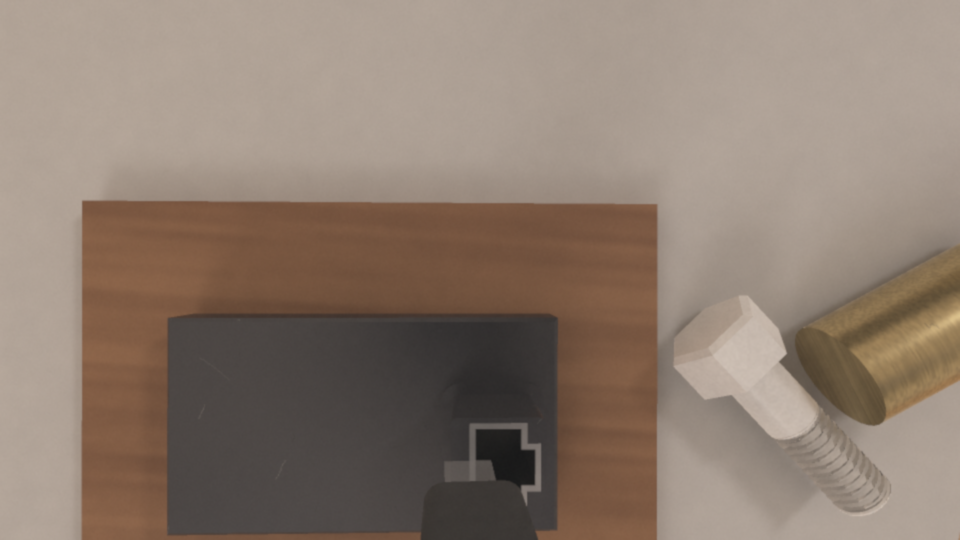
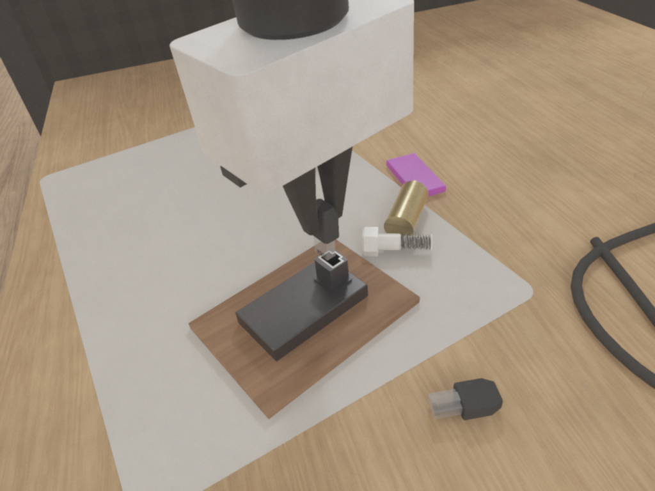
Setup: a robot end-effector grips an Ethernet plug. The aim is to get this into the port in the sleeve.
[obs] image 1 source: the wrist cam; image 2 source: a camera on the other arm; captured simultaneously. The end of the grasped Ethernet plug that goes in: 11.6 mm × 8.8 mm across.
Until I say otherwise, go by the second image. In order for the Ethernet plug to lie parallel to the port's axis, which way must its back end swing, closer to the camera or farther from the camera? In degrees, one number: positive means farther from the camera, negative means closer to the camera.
-1
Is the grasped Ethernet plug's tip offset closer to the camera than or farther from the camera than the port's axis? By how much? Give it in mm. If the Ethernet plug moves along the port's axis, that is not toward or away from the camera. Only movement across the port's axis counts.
Closer, 4.1 mm
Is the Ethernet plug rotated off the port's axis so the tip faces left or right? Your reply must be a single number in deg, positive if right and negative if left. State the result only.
-2
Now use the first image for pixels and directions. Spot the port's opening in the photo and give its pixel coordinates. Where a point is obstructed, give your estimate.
(498, 467)
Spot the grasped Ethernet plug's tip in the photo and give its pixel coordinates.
(467, 500)
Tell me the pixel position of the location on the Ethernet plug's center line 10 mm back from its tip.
(471, 536)
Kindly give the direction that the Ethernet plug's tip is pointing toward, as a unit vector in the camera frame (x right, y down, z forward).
[-0.07, 0.00, 1.00]
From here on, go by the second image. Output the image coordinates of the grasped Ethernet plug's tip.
(325, 253)
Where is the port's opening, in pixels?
(330, 259)
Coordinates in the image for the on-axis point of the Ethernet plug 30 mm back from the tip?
(322, 214)
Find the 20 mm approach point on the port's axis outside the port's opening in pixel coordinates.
(328, 234)
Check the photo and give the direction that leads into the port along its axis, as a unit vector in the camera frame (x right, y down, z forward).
[0.08, 0.75, 0.66]
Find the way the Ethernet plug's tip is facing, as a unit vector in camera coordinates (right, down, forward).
[0.05, 0.77, 0.64]
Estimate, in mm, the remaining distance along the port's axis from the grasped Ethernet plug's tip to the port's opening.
8.8 mm
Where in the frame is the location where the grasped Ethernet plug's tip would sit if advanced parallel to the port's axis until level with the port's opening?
(326, 264)
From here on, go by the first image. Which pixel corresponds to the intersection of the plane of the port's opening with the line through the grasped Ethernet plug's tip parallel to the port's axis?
(467, 476)
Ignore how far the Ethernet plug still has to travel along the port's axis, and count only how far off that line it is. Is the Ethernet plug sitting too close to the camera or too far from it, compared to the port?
Too far
